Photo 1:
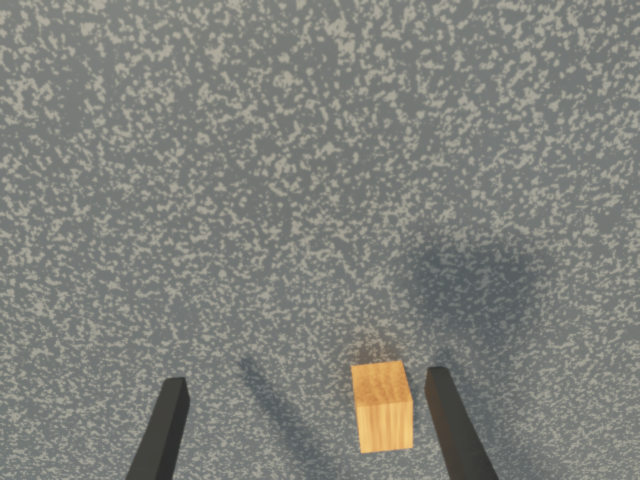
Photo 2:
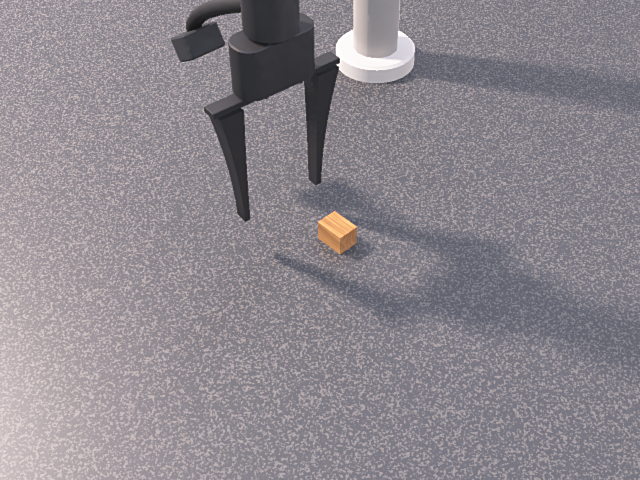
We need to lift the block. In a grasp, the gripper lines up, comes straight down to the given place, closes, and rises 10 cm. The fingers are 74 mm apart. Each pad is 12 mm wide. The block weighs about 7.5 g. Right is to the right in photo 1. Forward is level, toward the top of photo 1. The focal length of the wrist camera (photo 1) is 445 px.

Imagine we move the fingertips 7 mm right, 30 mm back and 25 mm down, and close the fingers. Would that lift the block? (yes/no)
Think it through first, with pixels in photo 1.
Open fingertips: (230, 388) and (417, 380)
Their height above the table: 10 mm
Way in: clear.
The fingers overlap it by 10 mm from their tips.
They only catch its edge, so the first finger pushes it aside.
Answer: no

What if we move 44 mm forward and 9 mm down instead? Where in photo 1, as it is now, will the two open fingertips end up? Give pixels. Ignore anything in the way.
(169, 254) and (437, 245)

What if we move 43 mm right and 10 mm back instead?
(327, 404) and (552, 394)

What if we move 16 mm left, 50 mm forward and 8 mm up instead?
(76, 272) and (393, 261)

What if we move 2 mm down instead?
(189, 382) and (423, 372)

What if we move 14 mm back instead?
(194, 417) and (420, 407)
